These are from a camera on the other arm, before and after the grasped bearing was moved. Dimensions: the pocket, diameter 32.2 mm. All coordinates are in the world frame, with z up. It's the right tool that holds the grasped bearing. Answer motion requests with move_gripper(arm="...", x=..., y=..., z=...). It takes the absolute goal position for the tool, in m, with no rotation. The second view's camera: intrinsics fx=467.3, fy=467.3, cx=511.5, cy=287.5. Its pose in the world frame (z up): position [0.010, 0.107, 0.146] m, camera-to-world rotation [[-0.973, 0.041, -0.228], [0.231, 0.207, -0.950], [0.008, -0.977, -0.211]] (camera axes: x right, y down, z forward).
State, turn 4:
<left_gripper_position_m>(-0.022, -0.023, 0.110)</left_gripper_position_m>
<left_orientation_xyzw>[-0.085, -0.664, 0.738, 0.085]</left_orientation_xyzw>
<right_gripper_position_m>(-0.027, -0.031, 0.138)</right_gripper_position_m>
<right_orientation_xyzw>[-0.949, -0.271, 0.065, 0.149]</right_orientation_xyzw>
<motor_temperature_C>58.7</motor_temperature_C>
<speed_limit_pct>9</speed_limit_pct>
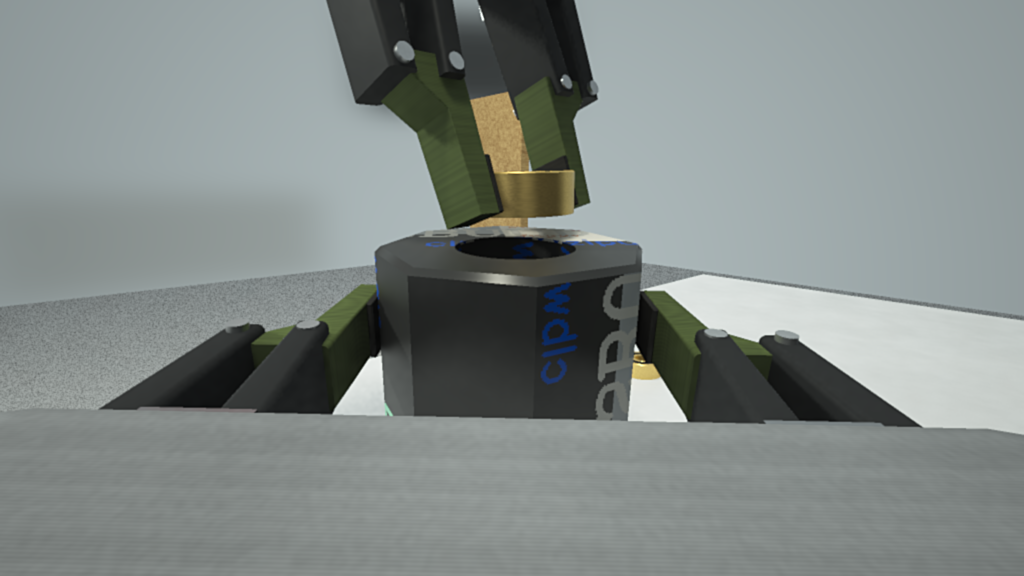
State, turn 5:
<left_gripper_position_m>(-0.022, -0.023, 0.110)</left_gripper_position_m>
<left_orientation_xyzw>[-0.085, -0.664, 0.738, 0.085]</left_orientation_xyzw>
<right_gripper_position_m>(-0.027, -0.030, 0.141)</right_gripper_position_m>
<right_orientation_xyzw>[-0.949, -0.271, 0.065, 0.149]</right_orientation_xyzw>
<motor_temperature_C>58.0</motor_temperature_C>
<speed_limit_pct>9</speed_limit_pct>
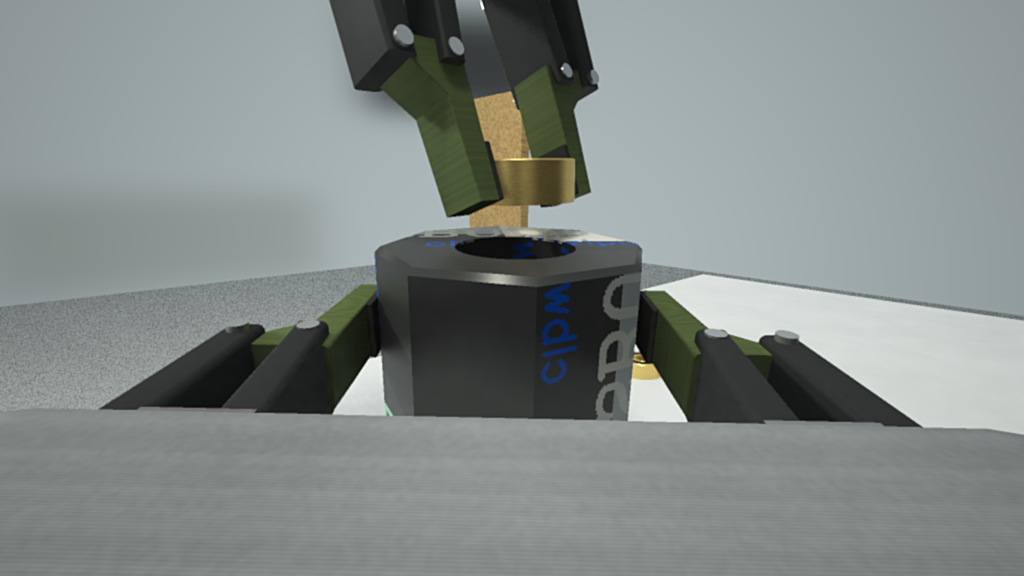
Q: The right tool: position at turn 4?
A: (-0.027, -0.031, 0.138)
